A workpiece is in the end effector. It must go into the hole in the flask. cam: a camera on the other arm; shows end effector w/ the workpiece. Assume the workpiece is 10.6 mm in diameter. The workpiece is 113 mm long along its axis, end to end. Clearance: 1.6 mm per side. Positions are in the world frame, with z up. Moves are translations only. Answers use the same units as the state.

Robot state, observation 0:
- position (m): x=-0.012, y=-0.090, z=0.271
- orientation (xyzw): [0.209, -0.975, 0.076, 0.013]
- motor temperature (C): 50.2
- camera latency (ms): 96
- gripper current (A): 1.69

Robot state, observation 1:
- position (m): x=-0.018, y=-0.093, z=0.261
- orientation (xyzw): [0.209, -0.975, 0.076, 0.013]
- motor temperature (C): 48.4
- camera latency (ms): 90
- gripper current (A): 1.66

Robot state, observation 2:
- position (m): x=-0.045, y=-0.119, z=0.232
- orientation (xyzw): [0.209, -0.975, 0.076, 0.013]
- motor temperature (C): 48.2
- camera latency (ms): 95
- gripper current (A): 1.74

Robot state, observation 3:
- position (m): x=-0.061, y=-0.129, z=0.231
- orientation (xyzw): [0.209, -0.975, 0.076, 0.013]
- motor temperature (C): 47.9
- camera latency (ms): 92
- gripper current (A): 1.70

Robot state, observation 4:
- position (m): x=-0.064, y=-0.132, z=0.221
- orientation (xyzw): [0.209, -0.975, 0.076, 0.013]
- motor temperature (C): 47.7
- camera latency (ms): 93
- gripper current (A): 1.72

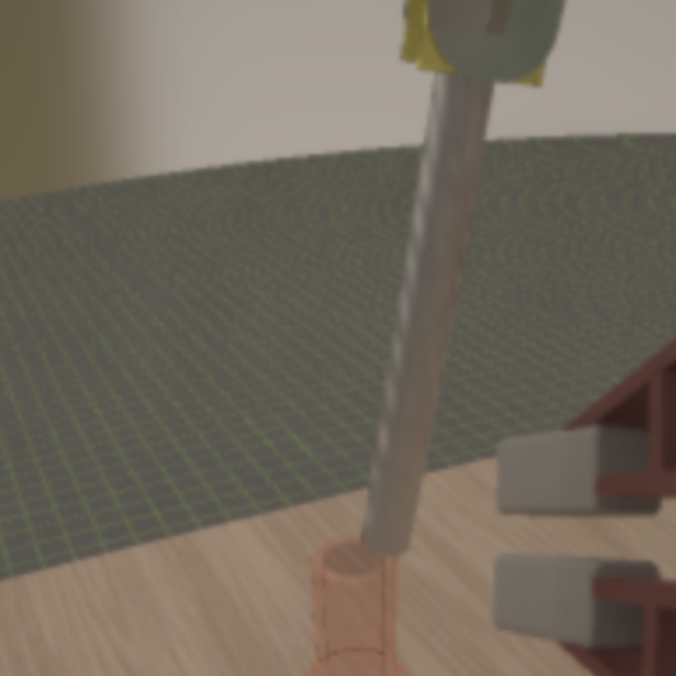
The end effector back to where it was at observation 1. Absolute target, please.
x=-0.018, y=-0.093, z=0.261
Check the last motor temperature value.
47.7 C
